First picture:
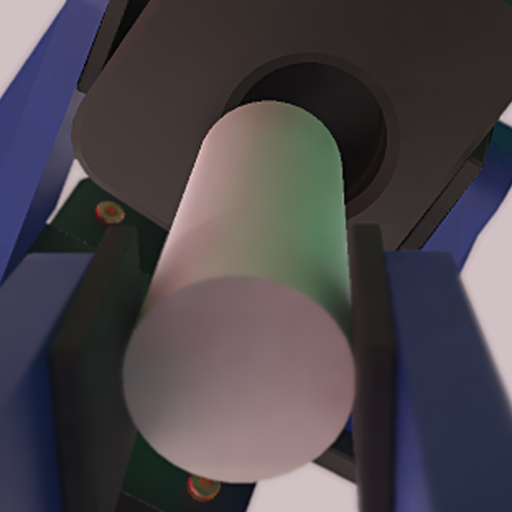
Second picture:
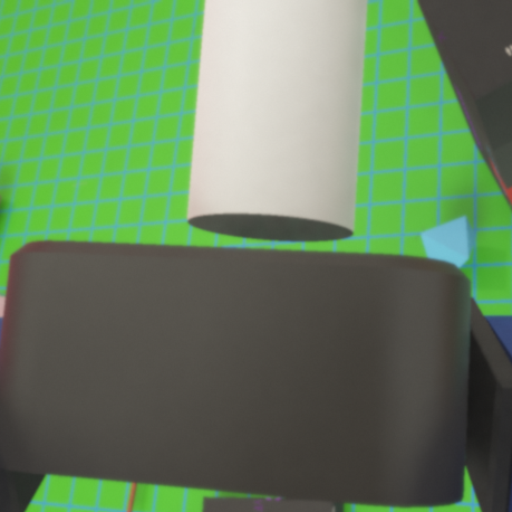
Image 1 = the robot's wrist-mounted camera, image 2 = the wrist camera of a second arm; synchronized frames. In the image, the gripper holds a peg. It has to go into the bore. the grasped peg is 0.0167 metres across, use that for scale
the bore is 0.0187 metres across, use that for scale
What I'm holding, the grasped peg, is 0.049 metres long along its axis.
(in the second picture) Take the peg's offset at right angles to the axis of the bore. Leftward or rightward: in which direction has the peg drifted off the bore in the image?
Leftward
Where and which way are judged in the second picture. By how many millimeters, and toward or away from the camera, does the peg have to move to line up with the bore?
4.1 mm away from the camera.
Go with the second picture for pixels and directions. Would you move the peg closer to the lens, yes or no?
No
